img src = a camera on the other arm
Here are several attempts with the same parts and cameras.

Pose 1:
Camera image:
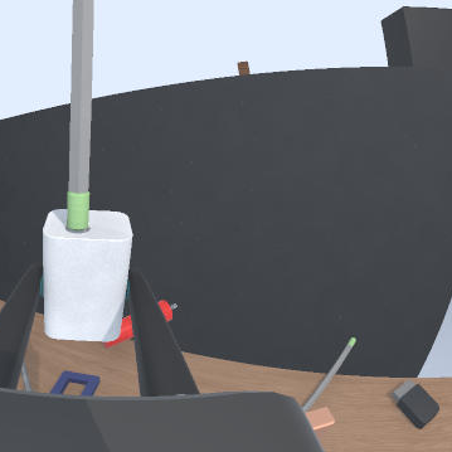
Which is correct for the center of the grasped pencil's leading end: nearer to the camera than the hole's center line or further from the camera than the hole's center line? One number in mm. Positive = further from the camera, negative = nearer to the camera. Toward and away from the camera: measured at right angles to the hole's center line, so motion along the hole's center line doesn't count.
0.0
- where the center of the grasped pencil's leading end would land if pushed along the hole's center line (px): (77, 227)
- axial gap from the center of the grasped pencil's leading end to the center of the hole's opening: 0.1 mm

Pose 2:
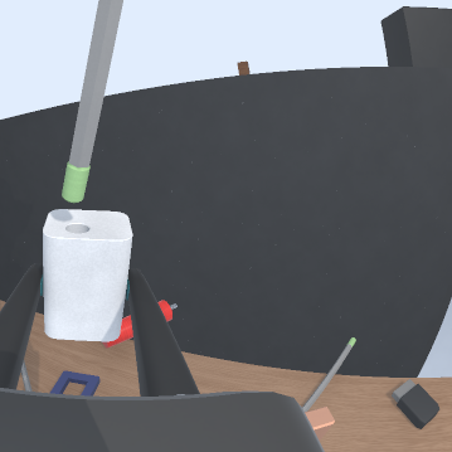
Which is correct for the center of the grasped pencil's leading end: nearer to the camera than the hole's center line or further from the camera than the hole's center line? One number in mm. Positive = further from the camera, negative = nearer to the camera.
0.7
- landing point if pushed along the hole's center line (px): (71, 226)
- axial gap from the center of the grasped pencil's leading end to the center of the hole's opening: 10.9 mm

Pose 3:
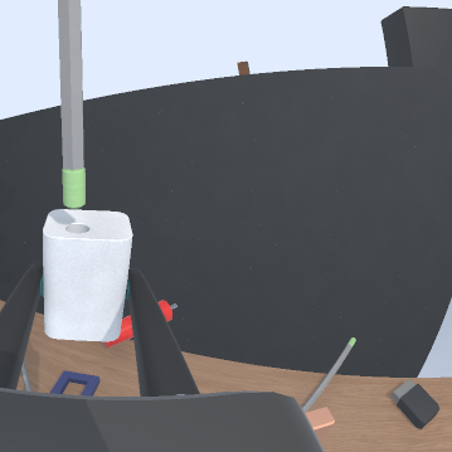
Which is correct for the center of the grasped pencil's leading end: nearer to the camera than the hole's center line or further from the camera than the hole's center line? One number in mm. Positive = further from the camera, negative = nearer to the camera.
-1.2
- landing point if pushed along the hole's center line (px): (73, 229)
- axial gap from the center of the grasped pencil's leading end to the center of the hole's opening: 9.0 mm
